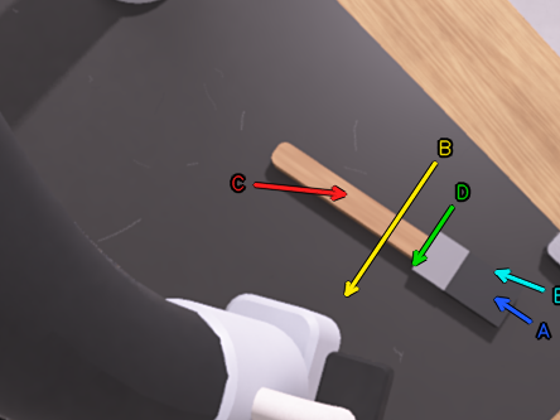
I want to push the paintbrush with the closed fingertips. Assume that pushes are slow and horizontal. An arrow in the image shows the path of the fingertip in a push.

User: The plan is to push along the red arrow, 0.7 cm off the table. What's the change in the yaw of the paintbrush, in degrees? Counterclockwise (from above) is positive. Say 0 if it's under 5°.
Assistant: -11

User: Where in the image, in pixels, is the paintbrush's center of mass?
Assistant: (407, 239)

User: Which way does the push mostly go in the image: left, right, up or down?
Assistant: right

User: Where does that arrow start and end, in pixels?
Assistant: From (255, 184) to (343, 194)
